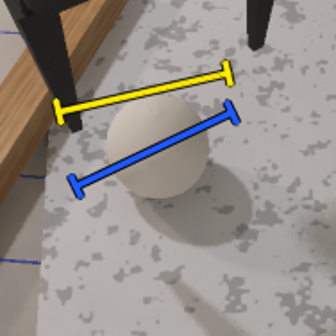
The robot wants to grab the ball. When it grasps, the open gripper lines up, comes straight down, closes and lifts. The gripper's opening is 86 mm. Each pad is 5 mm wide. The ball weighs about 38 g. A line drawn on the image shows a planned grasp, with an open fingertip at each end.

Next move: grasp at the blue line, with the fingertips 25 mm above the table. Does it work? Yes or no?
Yes
